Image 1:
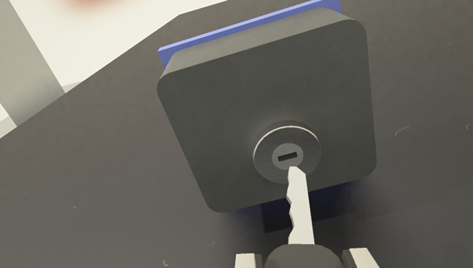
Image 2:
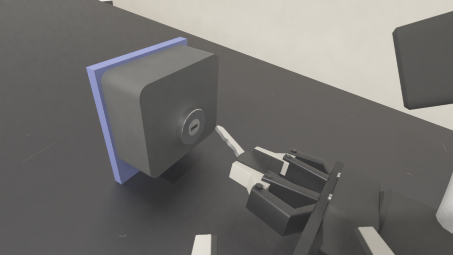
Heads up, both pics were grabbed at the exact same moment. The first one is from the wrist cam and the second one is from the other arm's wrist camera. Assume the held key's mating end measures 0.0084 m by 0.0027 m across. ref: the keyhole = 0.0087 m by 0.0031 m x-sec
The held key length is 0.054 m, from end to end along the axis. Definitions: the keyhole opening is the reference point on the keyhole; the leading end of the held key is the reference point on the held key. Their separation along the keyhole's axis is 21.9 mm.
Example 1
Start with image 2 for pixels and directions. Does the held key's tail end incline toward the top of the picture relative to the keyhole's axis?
No

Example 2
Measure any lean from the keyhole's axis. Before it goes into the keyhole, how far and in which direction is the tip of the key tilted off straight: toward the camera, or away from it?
9° toward the camera

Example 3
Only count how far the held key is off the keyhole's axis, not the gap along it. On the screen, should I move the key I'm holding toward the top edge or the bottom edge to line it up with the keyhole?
bottom

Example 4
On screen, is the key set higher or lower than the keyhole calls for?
higher

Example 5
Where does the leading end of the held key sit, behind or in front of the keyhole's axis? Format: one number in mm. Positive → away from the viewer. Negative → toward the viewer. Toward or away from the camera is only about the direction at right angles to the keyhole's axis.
-6.4

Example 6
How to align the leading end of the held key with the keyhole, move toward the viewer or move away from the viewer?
Away

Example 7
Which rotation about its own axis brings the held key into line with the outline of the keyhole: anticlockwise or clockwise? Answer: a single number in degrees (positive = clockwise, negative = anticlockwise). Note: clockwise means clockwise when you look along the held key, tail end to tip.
-15

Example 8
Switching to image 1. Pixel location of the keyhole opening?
(287,156)

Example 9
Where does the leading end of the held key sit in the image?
(292,168)

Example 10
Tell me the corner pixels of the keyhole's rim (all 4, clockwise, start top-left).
(277,156), (296,151), (297,157), (278,161)

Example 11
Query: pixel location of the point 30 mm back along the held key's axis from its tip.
(301,250)

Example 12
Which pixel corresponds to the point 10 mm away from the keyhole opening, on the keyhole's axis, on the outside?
(291,169)

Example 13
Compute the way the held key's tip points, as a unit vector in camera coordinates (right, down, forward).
[0.01, -0.82, 0.57]

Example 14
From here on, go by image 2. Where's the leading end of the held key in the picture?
(216,126)

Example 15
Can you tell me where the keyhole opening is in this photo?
(194,127)

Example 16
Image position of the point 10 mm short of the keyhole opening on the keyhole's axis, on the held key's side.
(204,131)

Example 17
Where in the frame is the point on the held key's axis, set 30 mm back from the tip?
(242,156)

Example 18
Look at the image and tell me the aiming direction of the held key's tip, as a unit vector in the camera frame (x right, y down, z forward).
[-0.65, -0.72, 0.25]

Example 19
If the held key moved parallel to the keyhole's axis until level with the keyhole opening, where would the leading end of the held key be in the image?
(193,117)

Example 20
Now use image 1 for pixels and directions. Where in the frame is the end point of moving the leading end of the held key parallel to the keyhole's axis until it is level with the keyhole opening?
(282,139)
